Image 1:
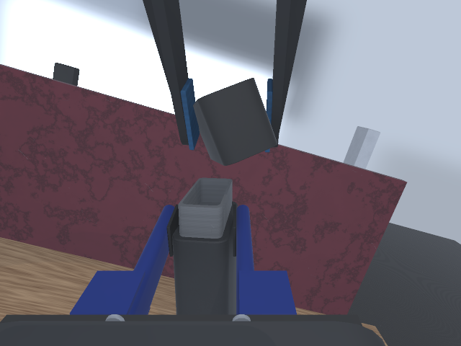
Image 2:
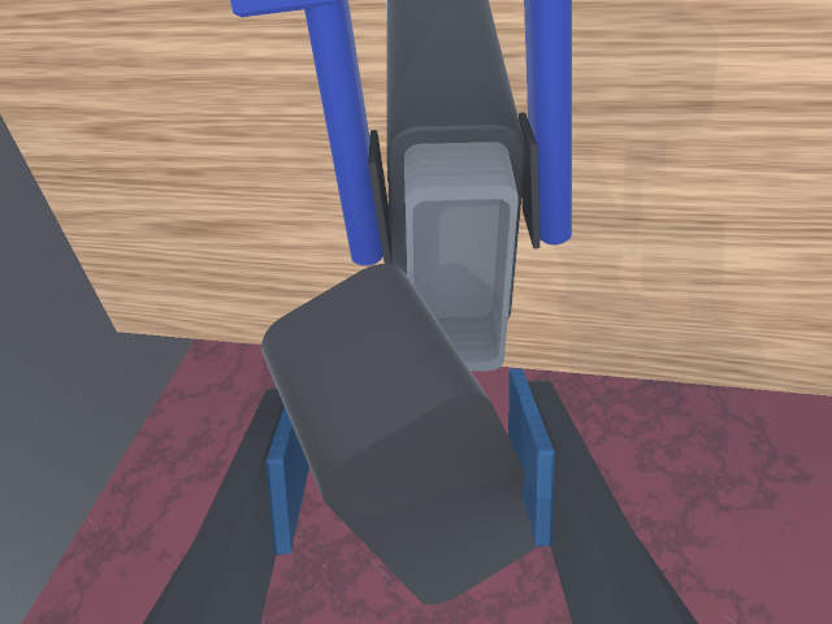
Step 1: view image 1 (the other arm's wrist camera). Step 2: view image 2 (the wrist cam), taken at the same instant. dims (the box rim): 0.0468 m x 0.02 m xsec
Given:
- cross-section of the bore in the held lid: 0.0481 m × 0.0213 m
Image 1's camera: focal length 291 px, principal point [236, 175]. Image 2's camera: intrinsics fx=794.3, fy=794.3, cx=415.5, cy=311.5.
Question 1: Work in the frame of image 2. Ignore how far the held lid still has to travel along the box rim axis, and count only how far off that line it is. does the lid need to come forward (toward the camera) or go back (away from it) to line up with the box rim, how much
forward, 4.7 mm
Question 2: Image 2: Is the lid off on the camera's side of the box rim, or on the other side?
the other side
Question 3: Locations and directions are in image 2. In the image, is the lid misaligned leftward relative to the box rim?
Yes
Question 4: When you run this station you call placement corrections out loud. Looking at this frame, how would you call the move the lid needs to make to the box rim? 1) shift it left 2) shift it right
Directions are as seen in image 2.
2
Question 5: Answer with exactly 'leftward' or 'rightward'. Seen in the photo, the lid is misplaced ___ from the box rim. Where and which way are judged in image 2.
leftward
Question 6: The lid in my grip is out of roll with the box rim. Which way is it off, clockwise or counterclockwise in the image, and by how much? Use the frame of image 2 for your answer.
Counterclockwise, by 20°.
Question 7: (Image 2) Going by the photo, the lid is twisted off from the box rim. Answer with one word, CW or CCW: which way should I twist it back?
CW
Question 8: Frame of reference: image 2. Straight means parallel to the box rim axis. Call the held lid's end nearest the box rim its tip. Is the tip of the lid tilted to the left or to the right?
The tip is tilted to the left.
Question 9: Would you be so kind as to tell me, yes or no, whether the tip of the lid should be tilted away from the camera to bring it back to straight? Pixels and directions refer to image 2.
Yes
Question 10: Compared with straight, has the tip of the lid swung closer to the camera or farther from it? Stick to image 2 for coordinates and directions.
closer
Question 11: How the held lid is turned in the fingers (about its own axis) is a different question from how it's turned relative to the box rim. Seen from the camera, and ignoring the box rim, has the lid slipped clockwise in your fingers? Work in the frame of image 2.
No
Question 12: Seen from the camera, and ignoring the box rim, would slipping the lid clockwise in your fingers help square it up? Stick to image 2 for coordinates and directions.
Yes
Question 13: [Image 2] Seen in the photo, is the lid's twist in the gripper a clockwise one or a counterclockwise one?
It's a counterclockwise twist.
